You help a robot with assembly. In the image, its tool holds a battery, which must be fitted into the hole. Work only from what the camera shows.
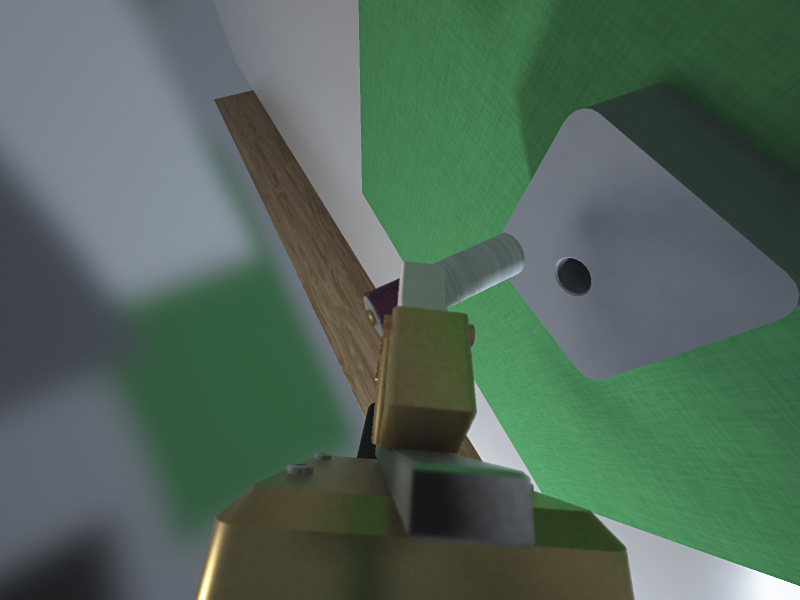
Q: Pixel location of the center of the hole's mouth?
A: (571, 276)
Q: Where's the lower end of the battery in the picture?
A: (509, 253)
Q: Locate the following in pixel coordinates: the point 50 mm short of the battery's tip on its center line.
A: (373, 316)
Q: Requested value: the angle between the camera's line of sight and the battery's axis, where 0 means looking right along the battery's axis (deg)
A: 54°
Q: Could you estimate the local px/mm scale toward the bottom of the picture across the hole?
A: 2.5
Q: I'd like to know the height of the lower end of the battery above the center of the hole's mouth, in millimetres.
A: 32.8 mm
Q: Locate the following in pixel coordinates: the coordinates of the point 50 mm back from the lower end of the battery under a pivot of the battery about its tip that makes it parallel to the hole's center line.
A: (373, 316)
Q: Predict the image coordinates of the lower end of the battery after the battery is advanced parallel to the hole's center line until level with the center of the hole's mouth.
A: (582, 219)
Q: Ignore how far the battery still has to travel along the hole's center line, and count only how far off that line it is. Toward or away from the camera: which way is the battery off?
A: Toward the camera
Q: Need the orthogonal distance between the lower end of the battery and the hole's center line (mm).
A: 24.3 mm
